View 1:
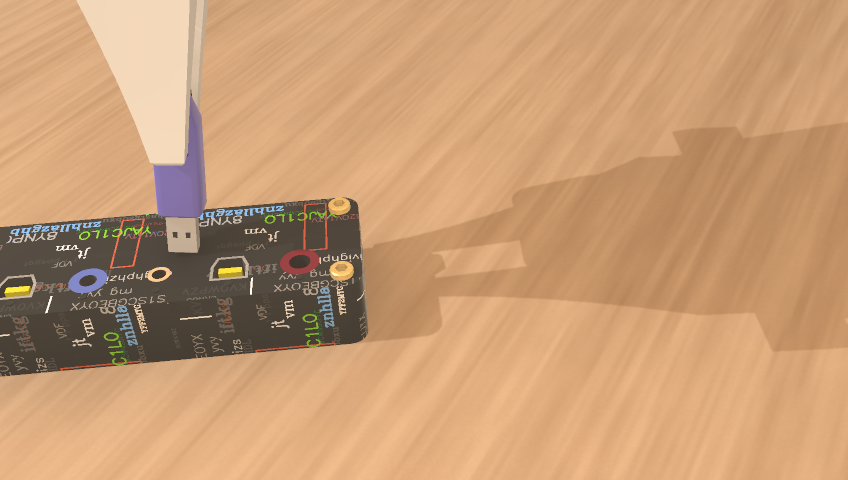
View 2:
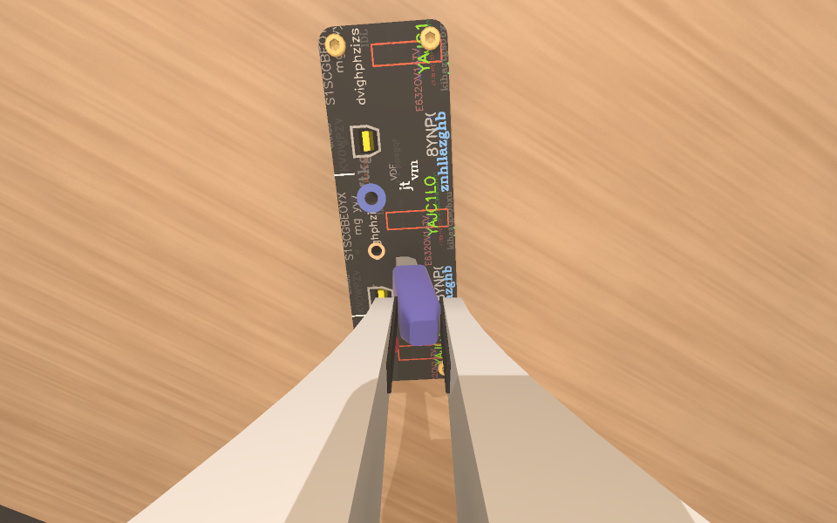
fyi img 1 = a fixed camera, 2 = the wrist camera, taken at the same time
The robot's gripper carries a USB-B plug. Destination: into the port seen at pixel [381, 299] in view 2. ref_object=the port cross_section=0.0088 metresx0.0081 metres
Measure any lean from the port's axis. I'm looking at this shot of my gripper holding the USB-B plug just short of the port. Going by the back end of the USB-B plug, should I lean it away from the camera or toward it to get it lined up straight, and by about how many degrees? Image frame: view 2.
Toward the camera, 3.9°
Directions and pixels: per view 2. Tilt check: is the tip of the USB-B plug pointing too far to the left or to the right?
left
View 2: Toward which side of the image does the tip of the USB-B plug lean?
Left
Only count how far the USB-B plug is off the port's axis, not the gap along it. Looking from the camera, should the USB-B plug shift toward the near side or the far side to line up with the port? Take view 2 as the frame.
Far side
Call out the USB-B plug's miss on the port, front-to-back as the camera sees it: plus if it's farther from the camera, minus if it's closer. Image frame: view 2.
-15 mm
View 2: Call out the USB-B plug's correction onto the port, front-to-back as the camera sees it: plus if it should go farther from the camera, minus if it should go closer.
+15 mm
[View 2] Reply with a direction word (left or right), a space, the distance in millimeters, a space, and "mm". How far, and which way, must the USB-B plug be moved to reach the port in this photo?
left 6 mm
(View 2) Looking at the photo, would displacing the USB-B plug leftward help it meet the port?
Yes
